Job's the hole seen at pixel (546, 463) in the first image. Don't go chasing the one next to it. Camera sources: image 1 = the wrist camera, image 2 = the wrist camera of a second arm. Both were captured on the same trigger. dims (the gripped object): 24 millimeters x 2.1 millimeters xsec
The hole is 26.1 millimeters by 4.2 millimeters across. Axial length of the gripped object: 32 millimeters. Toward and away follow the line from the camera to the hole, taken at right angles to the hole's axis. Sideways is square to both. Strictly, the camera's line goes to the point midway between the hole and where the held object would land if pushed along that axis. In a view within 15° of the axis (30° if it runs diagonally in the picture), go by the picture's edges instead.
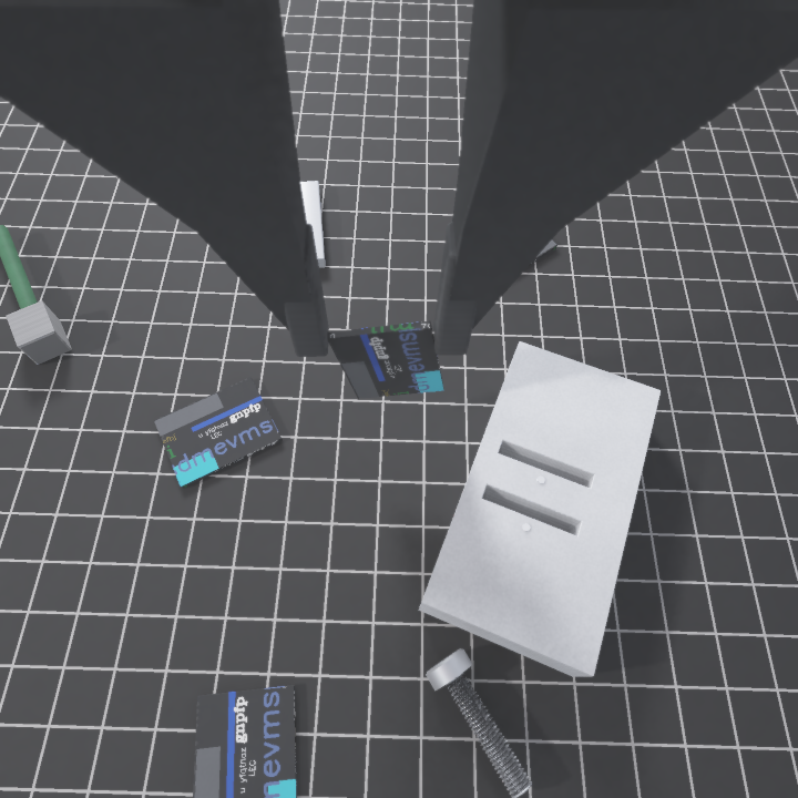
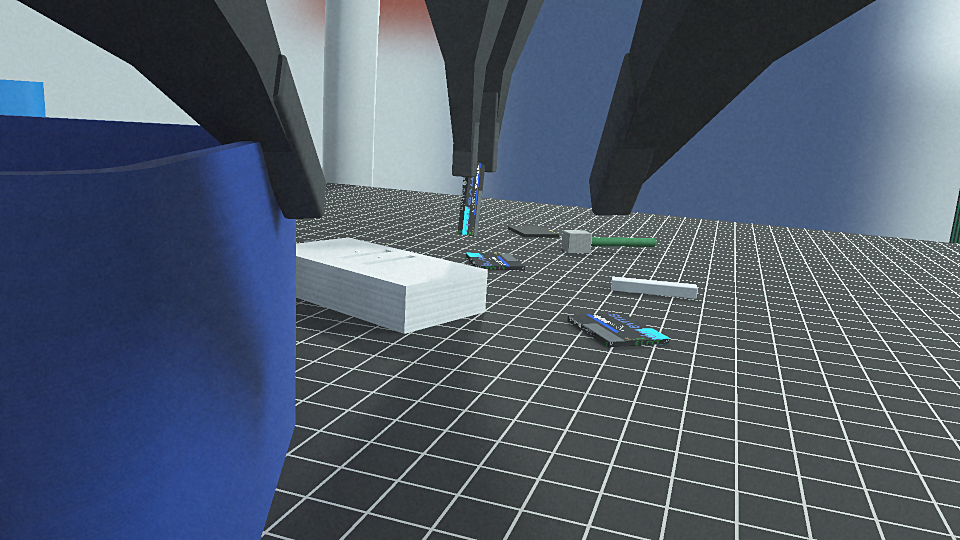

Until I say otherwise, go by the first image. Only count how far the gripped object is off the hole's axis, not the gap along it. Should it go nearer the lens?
Yes
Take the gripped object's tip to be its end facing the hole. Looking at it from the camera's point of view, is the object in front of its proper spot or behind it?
behind
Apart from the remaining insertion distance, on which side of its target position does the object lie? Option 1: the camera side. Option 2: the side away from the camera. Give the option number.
2
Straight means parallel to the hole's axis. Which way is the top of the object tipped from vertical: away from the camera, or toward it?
toward
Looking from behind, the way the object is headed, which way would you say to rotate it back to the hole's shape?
Clockwise.
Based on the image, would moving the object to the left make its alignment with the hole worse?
Yes
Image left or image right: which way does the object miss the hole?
Image left
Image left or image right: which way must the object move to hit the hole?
Image right
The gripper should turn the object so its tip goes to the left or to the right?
So the tip goes to the left.
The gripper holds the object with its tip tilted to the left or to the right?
The tip is tilted to the right.
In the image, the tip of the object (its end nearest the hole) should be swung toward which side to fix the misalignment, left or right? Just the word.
left
